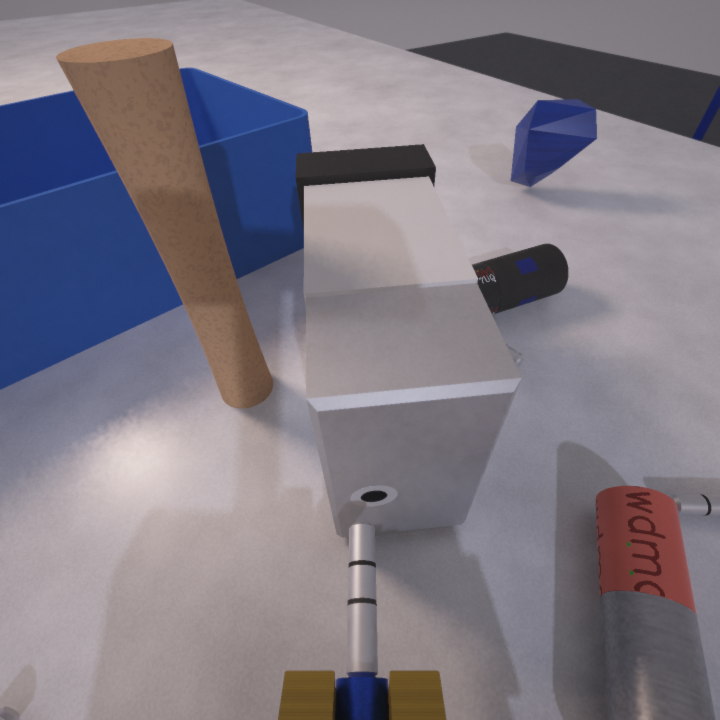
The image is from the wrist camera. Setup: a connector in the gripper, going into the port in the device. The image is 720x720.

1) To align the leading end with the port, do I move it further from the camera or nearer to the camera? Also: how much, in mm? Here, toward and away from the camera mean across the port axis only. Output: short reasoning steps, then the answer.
Leading end at (362, 524), port at (373, 496)
Gap along the axis ≈ 7.8 mm
Pushed straight in, it lands at (359, 494)
Its miss has a component of 3.3 px nearer to the camera
Scale that way ≈ 1.64 px/mm
Offset = 3.3 / 1.64 = 2.0 mm
So: 2.0 mm further
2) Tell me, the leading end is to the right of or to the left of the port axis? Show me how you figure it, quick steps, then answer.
Leading end at (362, 524), port at (373, 496)
Gap along the axis ≈ 7.8 mm
Pushed straight in, it lands at (359, 494)
Its miss has a component of 14.4 px to the left
Scale that way ≈ 3.82 px/mm
Offset = 14.4 / 3.82 = 3.8 mm
So: left
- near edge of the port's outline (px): (373, 490)
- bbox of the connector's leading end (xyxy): [353, 521, 371, 528]
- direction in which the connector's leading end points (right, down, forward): [0.00, -0.74, 0.67]
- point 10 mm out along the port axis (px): (378, 535)
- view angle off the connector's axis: 70°
